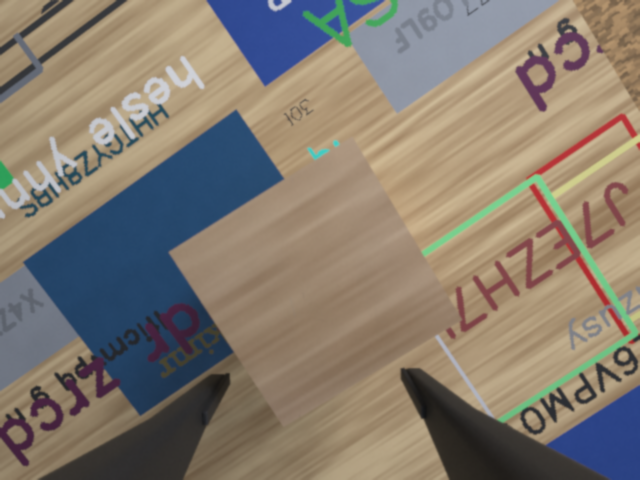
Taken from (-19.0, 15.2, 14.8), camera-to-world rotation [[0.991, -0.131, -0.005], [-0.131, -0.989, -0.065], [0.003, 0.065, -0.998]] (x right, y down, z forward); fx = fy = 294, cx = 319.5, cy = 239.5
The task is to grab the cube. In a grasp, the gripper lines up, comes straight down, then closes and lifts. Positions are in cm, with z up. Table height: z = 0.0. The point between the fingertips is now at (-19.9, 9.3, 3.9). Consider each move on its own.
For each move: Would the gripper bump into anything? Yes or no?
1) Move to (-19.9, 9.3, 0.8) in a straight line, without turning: No
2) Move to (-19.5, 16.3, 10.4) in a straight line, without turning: Yes
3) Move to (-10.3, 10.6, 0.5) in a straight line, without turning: Yes
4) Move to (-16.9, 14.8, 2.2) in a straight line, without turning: Yes
